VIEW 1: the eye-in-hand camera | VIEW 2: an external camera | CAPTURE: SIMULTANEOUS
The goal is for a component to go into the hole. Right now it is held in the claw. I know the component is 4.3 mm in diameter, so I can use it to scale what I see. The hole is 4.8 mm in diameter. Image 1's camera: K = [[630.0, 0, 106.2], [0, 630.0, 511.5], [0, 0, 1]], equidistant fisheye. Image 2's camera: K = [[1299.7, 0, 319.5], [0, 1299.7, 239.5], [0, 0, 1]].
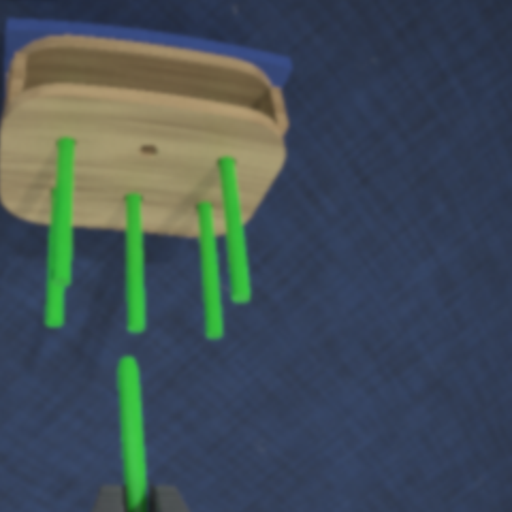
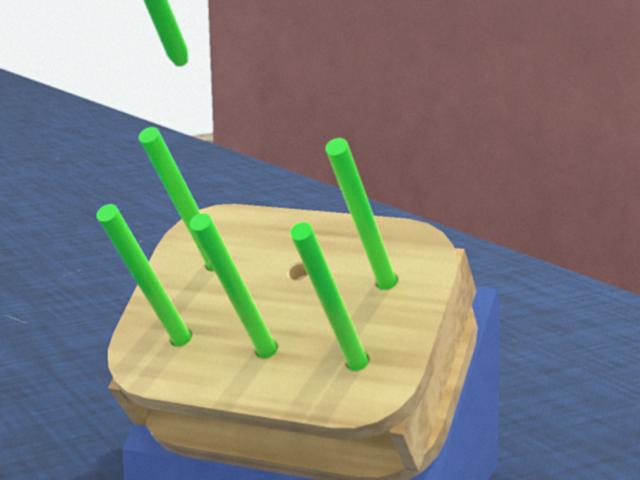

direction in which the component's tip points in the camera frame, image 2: [0.22, 0.61, 0.76]
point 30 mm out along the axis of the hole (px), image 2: (258, 183)
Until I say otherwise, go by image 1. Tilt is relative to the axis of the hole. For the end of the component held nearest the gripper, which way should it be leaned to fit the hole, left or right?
left
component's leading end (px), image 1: (127, 359)
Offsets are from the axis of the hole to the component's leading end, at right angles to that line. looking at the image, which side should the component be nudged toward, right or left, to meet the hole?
right
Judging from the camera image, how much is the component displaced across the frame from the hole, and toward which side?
6.2 mm toward the left
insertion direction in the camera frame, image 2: [0.26, 0.63, 0.73]
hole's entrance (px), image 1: (148, 151)
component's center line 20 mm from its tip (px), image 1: (133, 450)
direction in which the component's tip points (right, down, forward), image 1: [-0.05, -0.99, 0.13]
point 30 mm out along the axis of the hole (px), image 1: (151, 242)
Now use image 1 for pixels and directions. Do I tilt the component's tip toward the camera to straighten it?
No.
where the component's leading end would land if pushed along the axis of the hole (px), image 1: (123, 143)
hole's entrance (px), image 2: (298, 271)
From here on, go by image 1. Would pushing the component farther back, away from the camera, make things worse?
No
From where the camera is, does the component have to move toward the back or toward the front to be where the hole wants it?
back
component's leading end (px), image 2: (181, 61)
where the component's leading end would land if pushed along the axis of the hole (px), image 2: (274, 261)
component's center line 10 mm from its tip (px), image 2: (165, 23)
